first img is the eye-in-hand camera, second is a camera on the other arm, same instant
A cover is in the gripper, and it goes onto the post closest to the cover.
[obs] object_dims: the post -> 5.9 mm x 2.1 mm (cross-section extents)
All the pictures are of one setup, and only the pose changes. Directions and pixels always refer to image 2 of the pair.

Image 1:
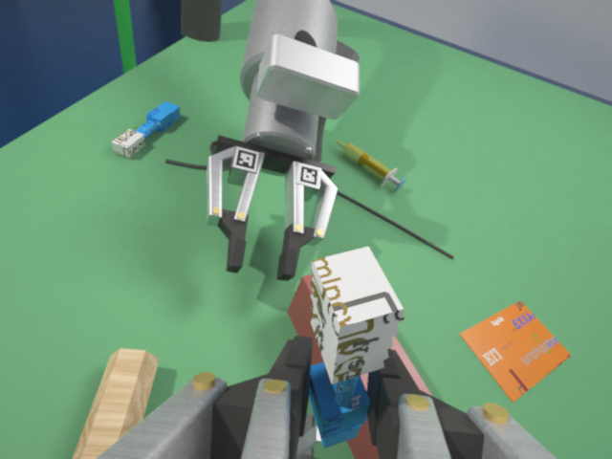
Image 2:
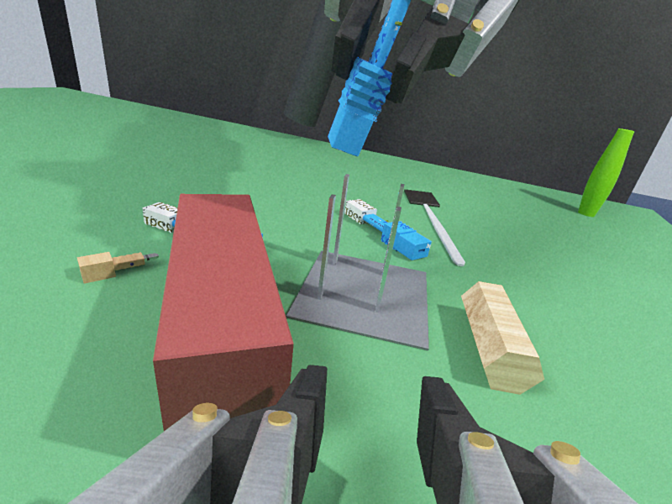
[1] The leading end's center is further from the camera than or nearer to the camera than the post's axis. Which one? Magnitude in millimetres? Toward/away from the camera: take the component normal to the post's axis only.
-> Nearer, 0.1 mm
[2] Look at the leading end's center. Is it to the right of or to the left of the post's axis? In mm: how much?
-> Right, 1.6 mm
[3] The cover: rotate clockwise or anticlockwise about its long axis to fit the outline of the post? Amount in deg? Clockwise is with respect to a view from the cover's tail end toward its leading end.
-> Clockwise, 20°

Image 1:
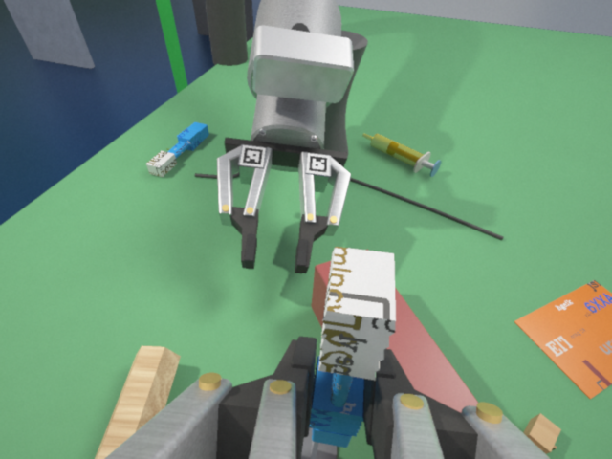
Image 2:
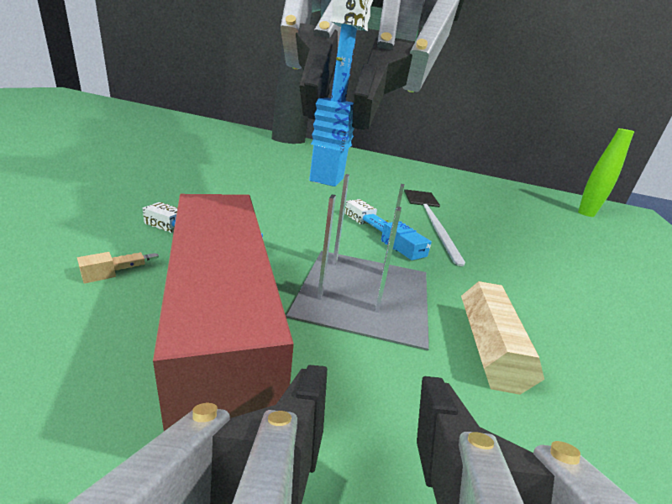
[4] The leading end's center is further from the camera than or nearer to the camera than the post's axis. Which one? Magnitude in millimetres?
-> Further, 1.4 mm
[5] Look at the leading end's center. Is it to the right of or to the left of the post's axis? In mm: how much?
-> Left, 3.6 mm
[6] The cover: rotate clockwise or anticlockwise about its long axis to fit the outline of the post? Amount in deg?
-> Anticlockwise, 3°

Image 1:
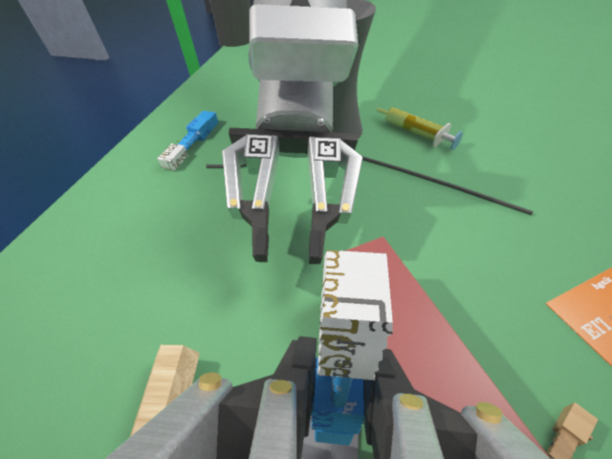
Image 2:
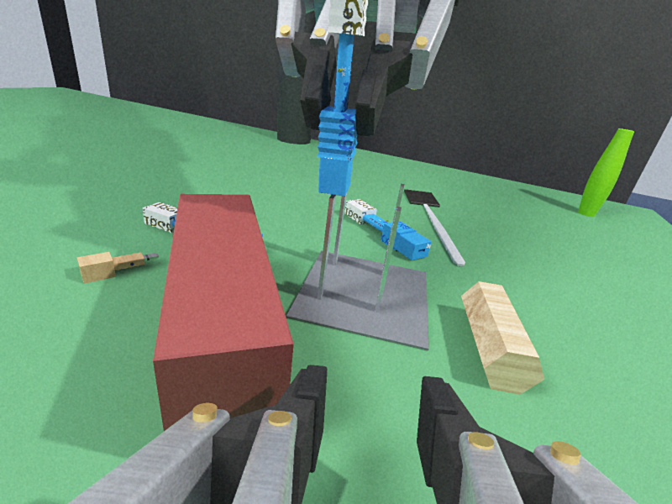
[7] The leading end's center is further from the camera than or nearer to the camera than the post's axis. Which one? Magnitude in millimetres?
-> Nearer, 1.1 mm
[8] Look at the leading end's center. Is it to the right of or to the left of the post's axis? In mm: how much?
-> Right, 0.6 mm
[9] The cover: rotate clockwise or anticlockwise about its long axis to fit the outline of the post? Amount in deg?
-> Clockwise, 1°
